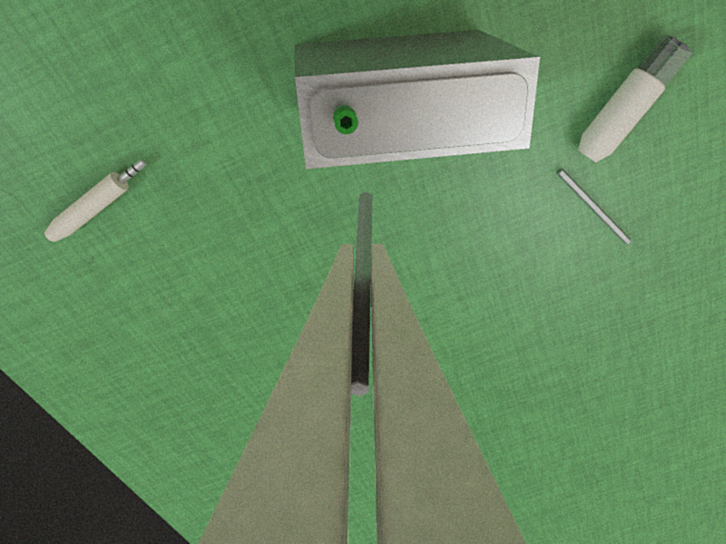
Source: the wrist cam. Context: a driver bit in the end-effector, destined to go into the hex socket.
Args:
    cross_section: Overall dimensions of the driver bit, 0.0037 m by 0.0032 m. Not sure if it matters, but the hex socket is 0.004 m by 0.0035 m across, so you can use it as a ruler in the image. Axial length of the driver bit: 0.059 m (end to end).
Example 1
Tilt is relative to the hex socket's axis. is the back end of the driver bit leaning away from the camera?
yes
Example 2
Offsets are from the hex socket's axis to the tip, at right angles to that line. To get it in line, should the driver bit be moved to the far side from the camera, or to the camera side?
To the camera side, 9.2 mm.
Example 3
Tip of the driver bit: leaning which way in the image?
Right
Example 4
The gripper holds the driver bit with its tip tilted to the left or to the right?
The tip is tilted to the right.
